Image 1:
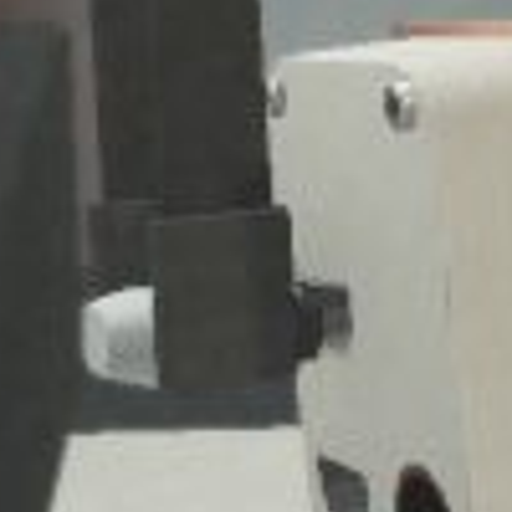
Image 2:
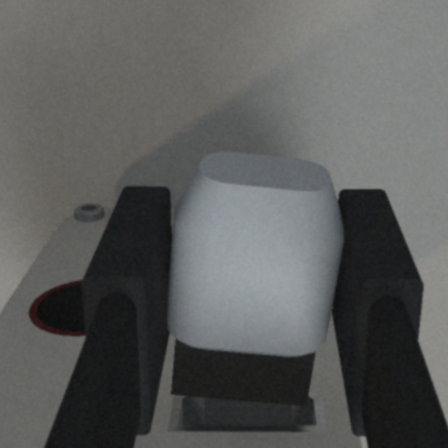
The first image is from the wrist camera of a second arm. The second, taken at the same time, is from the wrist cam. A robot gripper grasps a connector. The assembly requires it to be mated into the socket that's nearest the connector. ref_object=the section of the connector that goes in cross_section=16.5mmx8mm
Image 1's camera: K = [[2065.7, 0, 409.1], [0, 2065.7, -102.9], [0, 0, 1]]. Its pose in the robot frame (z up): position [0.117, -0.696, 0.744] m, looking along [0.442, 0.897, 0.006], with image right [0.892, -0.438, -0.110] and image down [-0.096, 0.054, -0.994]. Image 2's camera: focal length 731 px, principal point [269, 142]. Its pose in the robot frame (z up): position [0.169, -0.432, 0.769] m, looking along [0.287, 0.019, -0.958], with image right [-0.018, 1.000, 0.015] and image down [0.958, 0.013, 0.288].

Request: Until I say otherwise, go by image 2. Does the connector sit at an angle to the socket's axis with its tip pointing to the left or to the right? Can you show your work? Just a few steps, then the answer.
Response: Tip at [239, 379]
20 mm back along its center line: [257, 242]
If it were straight, that would be at [240, 232]
The difference has a component of 16.1 px to the right
At about 8.57 px/mm, that's 16.1 / 8.57 = 1.9 mm
Its tail end leans asin(1.9 / 20) = 5° that way, so its tip points to the left
Answer: left
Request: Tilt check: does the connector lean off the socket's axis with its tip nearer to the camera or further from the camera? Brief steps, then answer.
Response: If it were straight, the connector would be seen about 55° from end-on
It's seen about 49° from end-on
Its tail end leans 55 - 49 = 6° nearer to the camera, so its tip points further from the camera
Answer: further
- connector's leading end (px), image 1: [305, 324]
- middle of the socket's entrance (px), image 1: [324, 317]
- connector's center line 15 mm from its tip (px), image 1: [199, 332]
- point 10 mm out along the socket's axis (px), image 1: [257, 330]
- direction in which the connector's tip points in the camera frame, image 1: [0.94, 0.00, 0.35]
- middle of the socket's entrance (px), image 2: [248, 404]
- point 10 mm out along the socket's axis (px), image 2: [248, 334]
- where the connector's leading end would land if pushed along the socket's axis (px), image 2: [239, 402]
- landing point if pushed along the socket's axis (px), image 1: [328, 320]
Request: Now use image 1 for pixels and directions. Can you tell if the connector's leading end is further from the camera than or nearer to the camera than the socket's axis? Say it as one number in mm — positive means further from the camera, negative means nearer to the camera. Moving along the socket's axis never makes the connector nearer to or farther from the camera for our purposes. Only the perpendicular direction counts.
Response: -1.0
